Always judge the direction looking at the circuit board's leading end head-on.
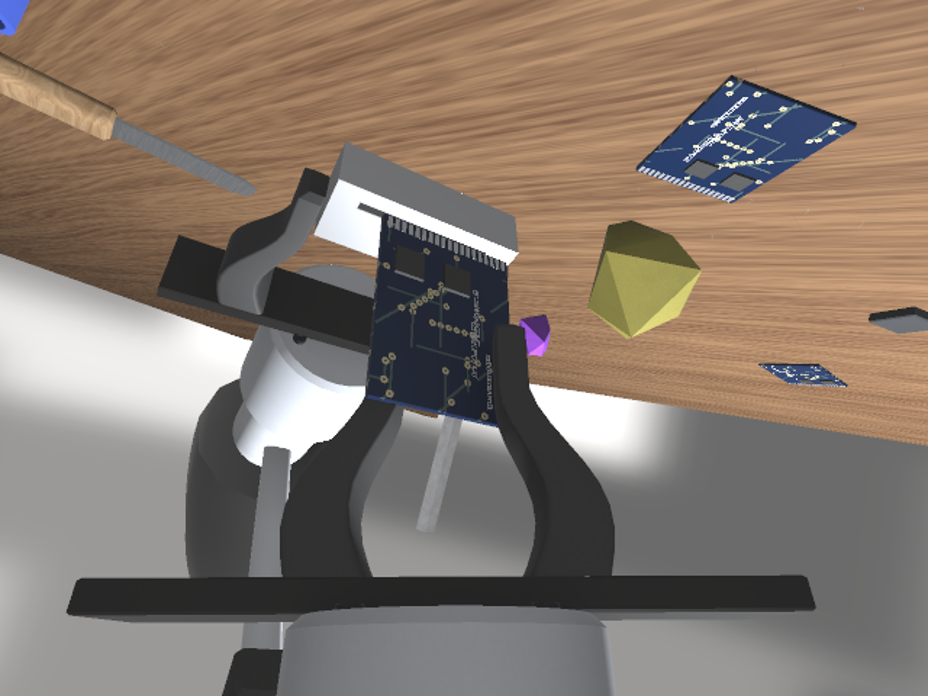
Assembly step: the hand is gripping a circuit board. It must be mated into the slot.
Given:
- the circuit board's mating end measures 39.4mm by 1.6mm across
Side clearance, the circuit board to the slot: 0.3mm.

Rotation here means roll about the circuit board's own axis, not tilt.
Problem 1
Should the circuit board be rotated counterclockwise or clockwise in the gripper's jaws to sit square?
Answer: clockwise
